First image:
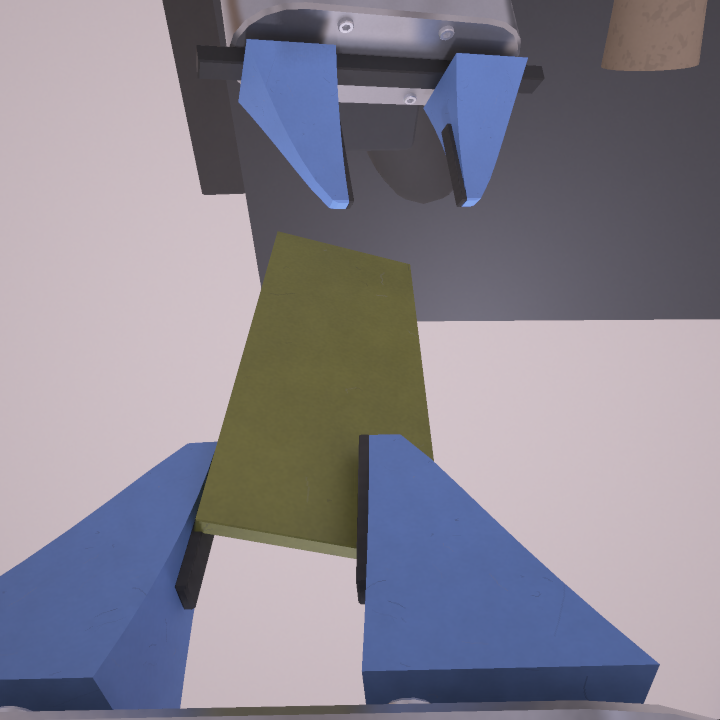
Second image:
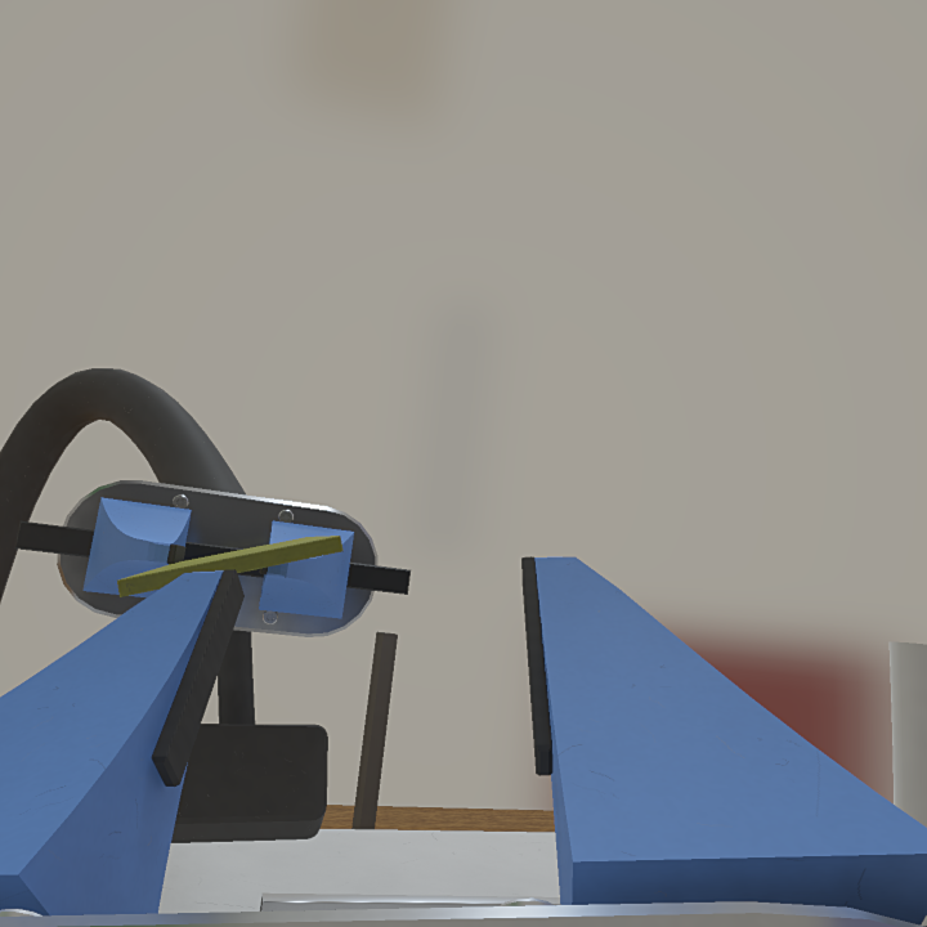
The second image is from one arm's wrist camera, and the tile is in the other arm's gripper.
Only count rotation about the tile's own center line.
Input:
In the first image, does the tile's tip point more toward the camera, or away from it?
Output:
away
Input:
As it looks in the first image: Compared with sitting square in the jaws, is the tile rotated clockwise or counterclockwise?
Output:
clockwise
